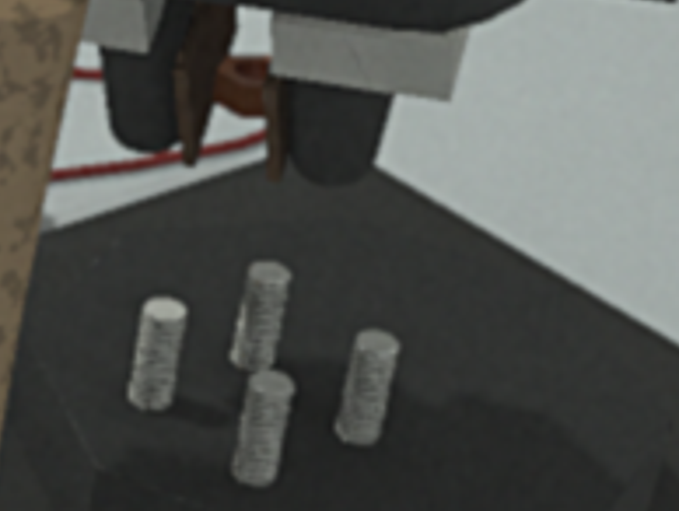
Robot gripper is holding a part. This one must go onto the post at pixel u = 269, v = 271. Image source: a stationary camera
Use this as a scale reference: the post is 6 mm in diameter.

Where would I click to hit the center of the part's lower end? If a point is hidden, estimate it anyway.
(251, 103)
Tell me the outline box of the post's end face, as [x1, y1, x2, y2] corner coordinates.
[249, 261, 289, 282]
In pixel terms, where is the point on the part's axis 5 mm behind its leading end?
(256, 71)
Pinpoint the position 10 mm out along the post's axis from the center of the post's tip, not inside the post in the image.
(281, 211)
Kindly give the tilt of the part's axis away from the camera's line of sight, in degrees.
64
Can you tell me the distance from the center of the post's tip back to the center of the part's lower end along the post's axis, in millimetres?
28
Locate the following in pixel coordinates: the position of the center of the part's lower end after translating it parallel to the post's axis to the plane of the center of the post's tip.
(220, 273)
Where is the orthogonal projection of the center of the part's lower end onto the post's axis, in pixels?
(302, 101)
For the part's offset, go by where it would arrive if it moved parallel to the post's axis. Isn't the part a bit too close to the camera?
Yes
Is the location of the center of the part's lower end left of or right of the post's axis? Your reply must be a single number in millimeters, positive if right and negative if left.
-7
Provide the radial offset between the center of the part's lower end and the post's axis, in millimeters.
7
